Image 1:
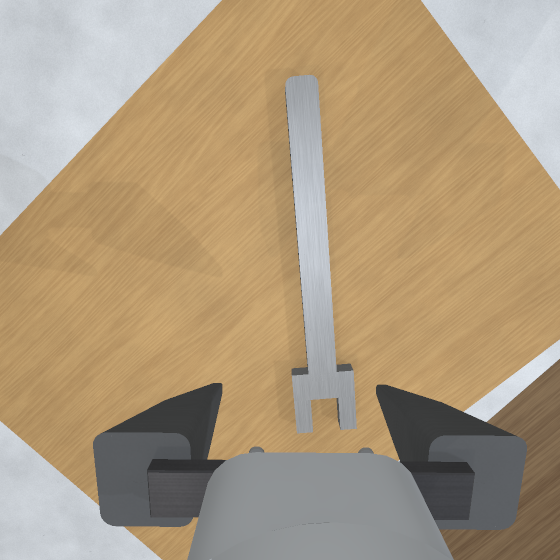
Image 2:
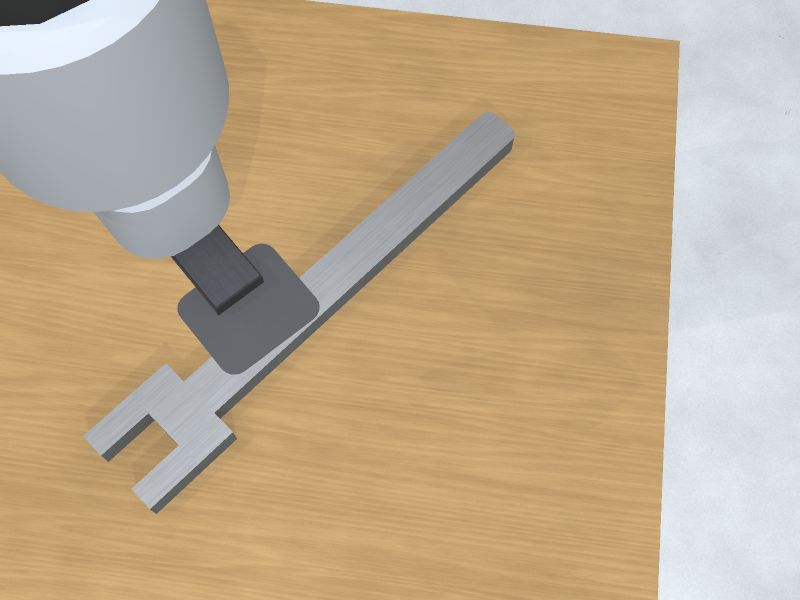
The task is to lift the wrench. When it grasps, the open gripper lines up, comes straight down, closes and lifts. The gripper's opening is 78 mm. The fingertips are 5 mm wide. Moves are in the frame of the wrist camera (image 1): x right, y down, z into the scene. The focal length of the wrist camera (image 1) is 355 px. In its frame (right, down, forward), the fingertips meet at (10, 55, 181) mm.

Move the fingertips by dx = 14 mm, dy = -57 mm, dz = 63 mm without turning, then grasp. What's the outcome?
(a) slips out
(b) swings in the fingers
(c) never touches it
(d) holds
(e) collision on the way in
d

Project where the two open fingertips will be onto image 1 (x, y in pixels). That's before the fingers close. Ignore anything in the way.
(257, 276) and (371, 277)

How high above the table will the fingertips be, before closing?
9 mm
